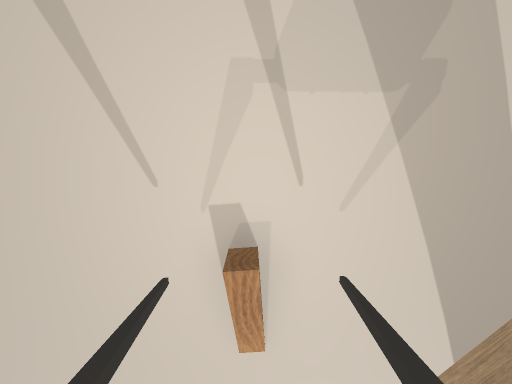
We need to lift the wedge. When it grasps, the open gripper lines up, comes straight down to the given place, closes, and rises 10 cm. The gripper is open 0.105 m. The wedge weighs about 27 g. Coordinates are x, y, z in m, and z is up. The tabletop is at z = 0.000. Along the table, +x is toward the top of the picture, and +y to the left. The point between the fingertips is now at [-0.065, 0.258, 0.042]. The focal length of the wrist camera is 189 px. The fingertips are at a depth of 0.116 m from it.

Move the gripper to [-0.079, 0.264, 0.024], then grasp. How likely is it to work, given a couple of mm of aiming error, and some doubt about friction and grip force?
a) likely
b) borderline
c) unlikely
a
